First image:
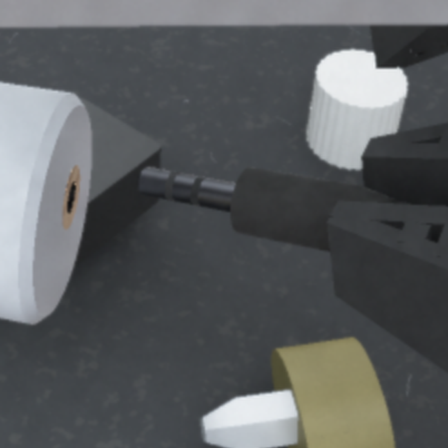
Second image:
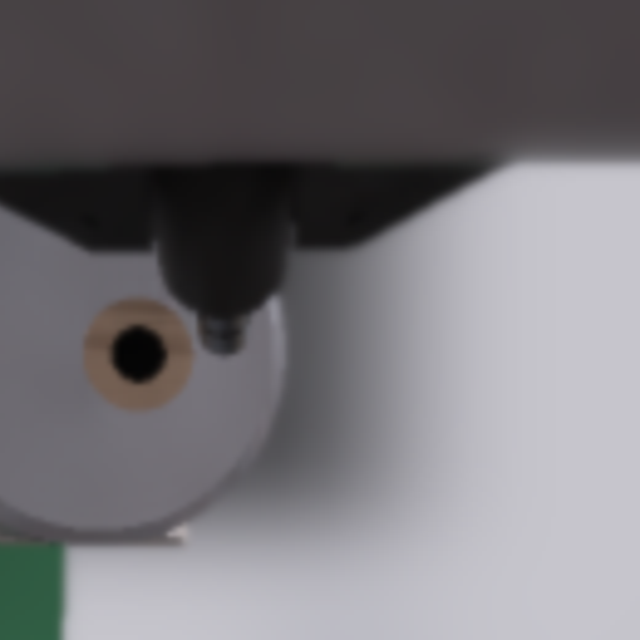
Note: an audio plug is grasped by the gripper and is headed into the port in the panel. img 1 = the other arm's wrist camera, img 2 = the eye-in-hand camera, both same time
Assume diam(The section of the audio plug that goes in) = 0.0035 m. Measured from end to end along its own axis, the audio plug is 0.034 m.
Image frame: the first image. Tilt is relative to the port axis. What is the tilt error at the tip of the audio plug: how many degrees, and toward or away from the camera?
22° away from the camera
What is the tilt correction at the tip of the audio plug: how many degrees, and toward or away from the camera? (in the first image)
22° toward the camera
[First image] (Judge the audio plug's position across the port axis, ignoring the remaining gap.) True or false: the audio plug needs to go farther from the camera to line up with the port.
False
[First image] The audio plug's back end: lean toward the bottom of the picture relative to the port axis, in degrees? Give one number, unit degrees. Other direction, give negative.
2
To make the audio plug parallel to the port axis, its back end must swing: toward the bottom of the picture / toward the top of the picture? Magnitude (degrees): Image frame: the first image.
Up, 2 degrees
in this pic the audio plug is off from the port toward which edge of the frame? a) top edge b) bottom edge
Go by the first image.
a
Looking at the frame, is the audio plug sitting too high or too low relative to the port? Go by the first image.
Too high
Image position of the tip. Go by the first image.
(142, 180)
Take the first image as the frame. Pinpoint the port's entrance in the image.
(71, 197)
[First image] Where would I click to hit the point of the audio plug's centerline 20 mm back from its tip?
(293, 209)
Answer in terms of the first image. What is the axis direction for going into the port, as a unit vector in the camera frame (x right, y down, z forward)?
[-0.96, -0.14, 0.23]
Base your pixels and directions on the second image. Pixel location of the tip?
(224, 333)
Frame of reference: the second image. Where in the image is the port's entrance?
(138, 354)
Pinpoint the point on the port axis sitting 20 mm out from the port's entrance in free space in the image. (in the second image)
(218, 331)
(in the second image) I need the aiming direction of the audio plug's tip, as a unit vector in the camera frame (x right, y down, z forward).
[0.01, 0.35, 0.93]
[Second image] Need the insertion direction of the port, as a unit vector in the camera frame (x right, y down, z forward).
[-0.28, 0.11, 0.95]
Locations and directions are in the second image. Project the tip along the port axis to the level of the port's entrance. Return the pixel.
(192, 342)
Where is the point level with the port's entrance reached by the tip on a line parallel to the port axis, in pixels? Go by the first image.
(79, 170)
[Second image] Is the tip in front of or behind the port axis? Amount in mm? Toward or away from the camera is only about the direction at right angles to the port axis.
Behind, 4.0 mm
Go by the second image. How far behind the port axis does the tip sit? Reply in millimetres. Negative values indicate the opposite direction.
4.0
